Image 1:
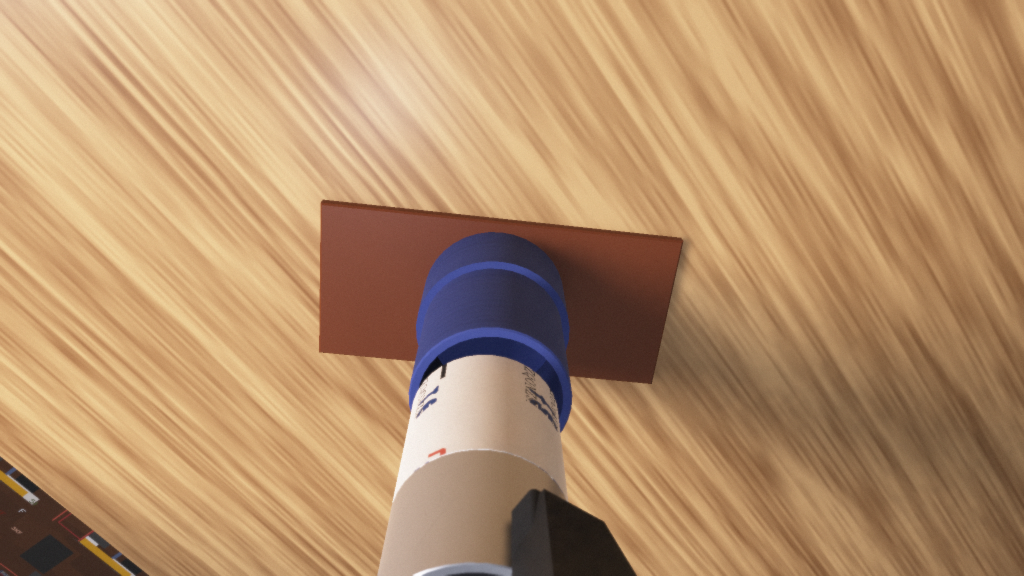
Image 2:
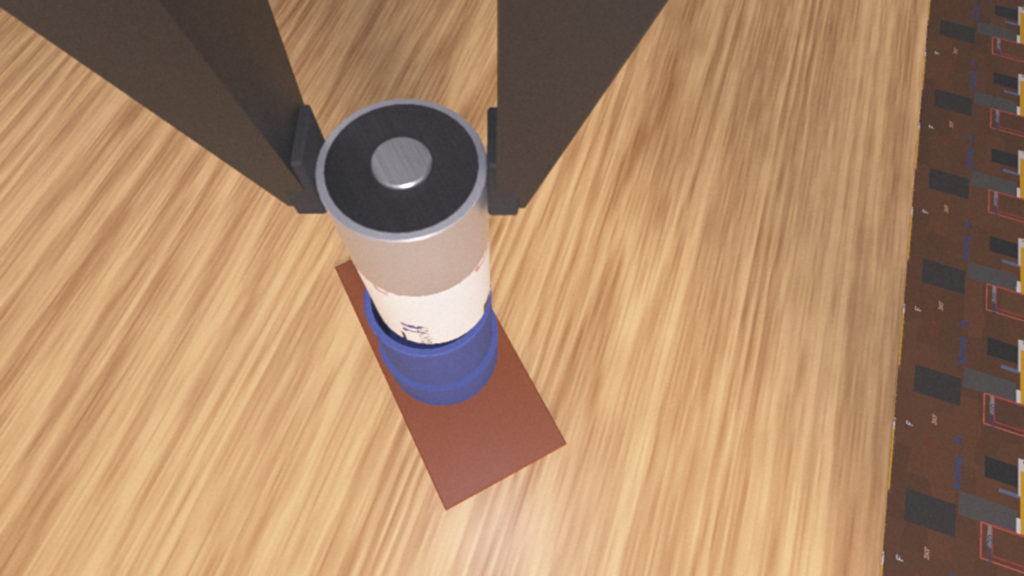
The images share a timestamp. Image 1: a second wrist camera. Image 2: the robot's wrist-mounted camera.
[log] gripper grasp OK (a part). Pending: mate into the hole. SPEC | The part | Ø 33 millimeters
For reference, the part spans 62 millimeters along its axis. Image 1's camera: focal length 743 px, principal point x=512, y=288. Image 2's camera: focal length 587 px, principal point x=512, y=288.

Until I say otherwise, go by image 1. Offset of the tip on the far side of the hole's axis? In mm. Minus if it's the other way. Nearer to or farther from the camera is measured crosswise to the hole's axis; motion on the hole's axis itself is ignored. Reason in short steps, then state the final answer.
Image 1: tip at x=484, y=418, hole at x=490, y=401
Image 2: tip at x=433, y=289, hole at x=427, y=294
Let g be the gap along the axis, d the offset away from image 1's camera, and s the offset to the right in image 1
s ≈ -1.1 mm
In image 1 it looks 3.8 mm out along the axis: 0.54 g + 0.84 d + 0.01 s = 3.8
In image 2 it looks 1.9 mm across the axis (right is positive): 0.97 d - 0.25 s = 1.9
Solving: g = 4.5 mm, d = 1.7 mm
Answer: 1.7
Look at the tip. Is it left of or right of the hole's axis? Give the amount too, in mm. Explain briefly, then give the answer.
Tip at x=484, y=418, hole at x=490, y=401
Gap along the axis ≈ 4.5 mm
Pushed straight in, it lands at x=485, y=407
Its miss has a component of 4.8 px left
Scale that way ≈ 4.34 px/mm
Offset = 4.8 / 4.34 = 1.1 mm
Answer: 1.1 mm left
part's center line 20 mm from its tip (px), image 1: x=482, y=474
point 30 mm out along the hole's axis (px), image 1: x=487, y=485
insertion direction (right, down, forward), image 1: [-0.01, -0.41, 0.91]
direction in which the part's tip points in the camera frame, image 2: [-0.02, 0.39, 0.92]
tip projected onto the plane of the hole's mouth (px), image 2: x=434, y=295
